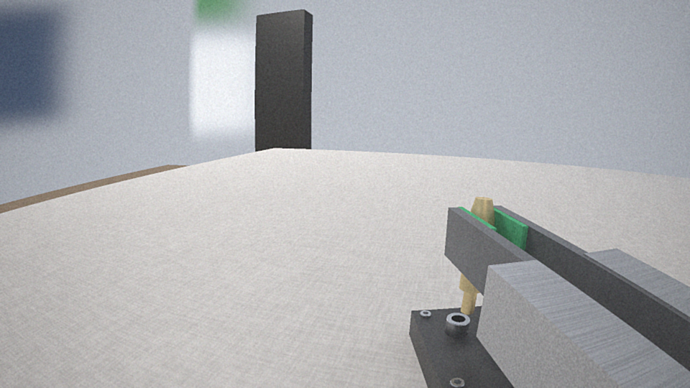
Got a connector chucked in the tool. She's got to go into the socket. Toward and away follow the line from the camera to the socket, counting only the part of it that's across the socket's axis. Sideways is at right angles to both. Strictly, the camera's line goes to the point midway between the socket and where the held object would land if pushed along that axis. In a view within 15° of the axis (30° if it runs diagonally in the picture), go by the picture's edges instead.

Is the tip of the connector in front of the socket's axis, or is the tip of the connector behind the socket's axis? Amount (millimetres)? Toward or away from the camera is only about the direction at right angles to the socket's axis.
in front, 6 mm

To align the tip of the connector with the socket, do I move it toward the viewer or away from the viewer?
away

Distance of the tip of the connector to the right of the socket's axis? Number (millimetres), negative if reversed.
+3

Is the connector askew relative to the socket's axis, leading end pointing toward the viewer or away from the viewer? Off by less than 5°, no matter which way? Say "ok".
ok

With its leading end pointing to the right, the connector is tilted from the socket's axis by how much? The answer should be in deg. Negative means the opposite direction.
-1.1
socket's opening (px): [458, 318]
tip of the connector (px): [466, 312]
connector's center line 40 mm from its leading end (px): [481, 216]
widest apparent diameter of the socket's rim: 14 px
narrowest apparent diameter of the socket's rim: 7 px
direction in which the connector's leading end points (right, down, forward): [-0.05, 0.98, 0.18]
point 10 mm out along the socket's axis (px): [461, 298]
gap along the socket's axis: 7 mm
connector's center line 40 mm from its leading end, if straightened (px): [479, 216]
